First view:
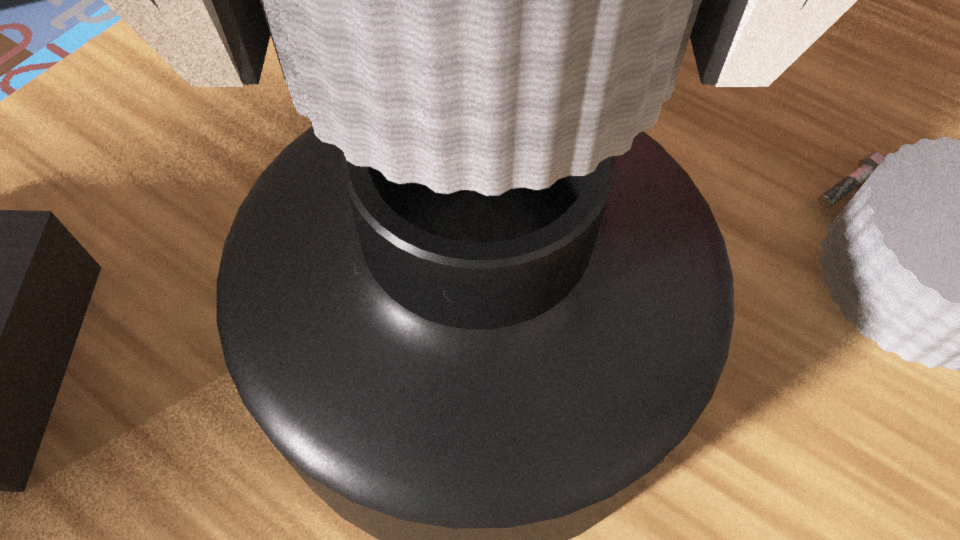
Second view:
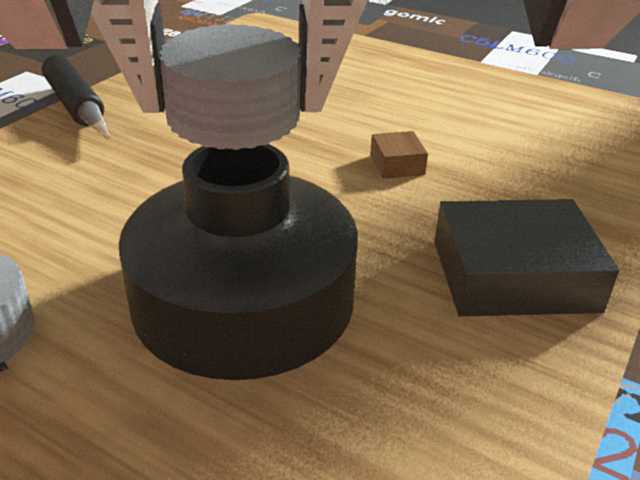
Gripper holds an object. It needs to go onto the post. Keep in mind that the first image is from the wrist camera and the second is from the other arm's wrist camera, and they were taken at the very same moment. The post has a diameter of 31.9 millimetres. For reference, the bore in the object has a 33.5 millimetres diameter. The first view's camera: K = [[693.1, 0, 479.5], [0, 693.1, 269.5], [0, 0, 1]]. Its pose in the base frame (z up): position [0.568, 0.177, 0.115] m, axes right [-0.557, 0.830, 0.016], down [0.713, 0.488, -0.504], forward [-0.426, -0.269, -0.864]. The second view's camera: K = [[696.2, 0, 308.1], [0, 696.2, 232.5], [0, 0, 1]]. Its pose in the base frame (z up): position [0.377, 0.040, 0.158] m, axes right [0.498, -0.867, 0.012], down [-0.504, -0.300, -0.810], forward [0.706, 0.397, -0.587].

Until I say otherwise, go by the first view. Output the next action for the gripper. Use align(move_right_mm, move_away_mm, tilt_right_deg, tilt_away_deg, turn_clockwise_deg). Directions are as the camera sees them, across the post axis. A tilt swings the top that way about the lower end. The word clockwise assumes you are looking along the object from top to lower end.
align(0.2, 0.0, 1, -2, 0)
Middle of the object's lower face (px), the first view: (480, 41)
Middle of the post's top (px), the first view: (479, 147)
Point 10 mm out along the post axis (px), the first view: (480, 84)
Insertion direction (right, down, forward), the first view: [-0.02, 0.50, 0.86]
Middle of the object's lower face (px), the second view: (233, 115)
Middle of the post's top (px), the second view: (235, 163)
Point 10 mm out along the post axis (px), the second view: (234, 133)
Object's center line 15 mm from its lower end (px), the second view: (231, 65)
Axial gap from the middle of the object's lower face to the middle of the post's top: 16 mm
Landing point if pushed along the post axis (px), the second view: (236, 163)
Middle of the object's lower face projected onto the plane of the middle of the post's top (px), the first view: (478, 147)
